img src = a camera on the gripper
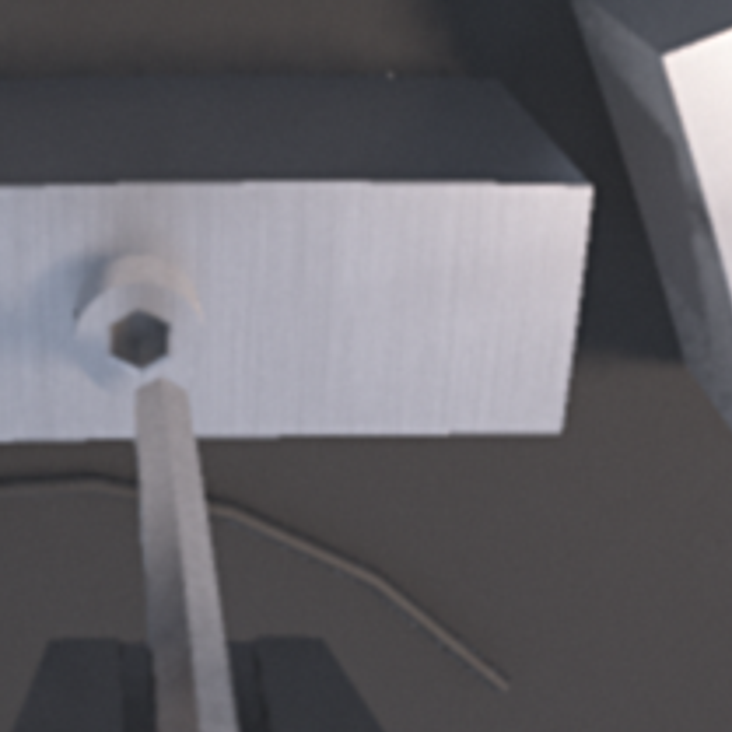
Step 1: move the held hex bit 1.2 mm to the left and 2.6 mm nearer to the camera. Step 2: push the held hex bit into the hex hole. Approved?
No. Swing the held hex bit's tail end 4° further from the camera, pivoting on its tip. Then make that move, and slide it straight in.

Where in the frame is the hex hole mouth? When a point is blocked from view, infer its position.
(140, 342)

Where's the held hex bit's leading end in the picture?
(160, 402)

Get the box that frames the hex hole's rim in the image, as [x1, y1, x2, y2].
[110, 313, 169, 370]

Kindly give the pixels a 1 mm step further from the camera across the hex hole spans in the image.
10.2

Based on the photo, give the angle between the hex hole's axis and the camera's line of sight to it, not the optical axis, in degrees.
25

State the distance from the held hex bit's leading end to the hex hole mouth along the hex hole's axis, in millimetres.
7.0

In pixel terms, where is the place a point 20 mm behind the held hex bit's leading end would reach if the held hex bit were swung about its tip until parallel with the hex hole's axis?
(173, 526)

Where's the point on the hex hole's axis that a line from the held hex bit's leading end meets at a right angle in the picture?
(143, 377)

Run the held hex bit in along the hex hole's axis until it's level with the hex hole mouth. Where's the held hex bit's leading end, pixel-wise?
(156, 366)
